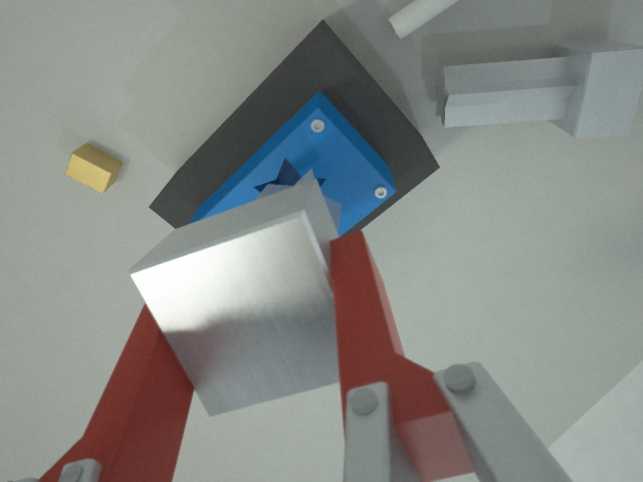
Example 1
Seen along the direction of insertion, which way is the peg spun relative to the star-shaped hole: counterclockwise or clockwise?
It's spun clockwise.
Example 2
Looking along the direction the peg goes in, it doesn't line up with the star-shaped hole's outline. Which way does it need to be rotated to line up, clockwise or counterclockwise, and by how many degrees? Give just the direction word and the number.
counterclockwise 22
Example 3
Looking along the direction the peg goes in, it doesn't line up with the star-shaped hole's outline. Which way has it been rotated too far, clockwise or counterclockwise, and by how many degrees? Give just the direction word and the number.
clockwise 22
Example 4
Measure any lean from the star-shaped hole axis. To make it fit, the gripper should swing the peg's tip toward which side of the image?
Left
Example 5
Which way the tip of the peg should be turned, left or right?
It should be turned to the left.
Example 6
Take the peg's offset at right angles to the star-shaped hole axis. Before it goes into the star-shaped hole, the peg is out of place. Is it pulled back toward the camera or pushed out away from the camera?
Pulled back
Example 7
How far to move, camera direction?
3.8 mm away from the camera.
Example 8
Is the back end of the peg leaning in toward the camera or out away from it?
toward
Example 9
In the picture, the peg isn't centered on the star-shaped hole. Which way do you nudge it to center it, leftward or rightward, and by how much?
Leftward, 5.6 mm
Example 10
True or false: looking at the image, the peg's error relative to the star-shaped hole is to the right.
True
